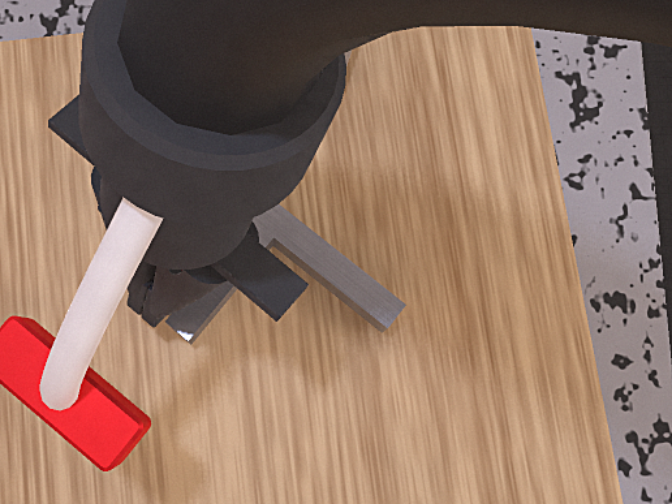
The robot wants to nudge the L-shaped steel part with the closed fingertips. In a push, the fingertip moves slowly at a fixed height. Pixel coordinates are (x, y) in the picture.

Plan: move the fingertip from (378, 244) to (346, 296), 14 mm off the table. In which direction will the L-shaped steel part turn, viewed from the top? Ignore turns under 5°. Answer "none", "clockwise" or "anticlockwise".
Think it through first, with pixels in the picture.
In the picture, it goes mostly down.
The center of mass is at (280, 272).
The push's line passes right of the center of mass.
Pushing down, right of the center of mass, turns it clockwise.
Answer: clockwise
